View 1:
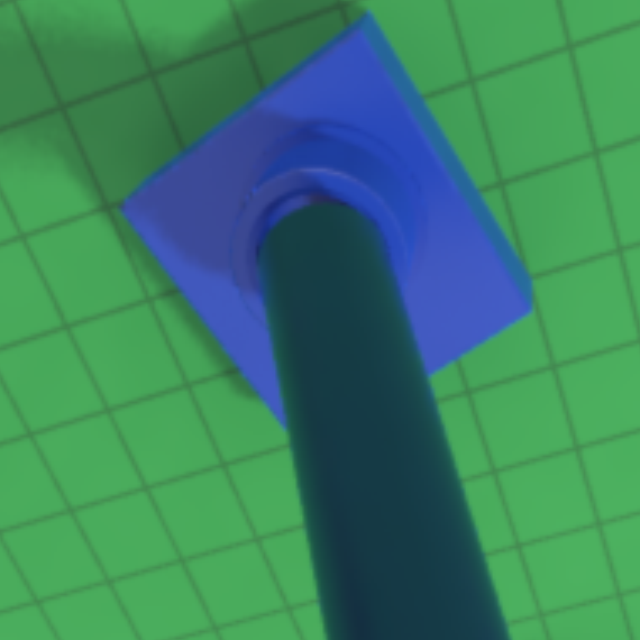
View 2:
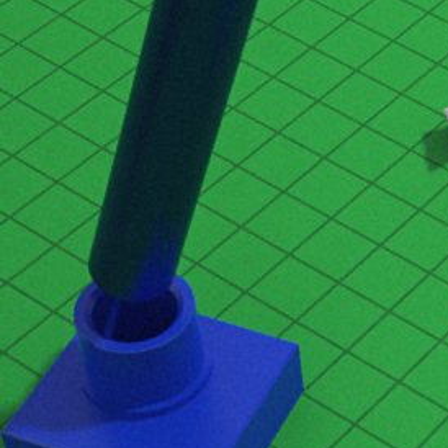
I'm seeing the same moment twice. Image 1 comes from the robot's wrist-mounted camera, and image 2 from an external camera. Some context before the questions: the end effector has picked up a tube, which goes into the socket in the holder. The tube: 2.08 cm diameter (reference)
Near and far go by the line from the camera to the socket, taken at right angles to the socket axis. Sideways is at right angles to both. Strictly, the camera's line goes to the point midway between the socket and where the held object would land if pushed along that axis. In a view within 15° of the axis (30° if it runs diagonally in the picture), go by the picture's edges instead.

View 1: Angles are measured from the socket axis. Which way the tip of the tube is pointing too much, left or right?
It points too much to the left.
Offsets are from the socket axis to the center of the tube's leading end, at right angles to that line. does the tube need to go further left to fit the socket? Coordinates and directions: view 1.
yes
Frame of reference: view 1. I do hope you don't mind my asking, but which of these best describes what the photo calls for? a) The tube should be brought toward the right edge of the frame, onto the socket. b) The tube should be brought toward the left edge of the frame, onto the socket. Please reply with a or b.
b
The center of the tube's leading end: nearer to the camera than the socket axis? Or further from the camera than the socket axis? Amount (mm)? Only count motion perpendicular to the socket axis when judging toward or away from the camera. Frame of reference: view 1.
nearer, 3.2 mm
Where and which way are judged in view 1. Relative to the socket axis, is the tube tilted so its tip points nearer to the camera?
yes
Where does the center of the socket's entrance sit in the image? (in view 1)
(318,264)
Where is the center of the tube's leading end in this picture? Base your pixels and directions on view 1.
(324,267)
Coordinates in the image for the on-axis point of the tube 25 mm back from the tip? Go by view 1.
(345,354)
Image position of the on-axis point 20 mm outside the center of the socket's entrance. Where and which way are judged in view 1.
(303,302)
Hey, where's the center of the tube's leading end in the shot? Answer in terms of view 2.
(131,268)
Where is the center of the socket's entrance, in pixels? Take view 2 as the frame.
(134,307)
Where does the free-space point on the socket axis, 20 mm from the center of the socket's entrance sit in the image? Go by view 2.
(122,251)
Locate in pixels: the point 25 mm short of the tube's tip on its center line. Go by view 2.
(150,202)
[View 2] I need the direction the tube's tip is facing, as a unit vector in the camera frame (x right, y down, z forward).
[-0.37, 0.63, 0.68]
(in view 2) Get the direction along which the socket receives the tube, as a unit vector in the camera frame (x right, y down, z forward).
[-0.07, 0.70, 0.71]
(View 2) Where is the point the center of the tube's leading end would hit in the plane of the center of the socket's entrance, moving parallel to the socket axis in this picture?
(137,297)
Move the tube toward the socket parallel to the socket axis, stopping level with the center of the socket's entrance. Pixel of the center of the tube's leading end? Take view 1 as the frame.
(331,248)
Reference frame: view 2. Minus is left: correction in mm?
-1.3 mm
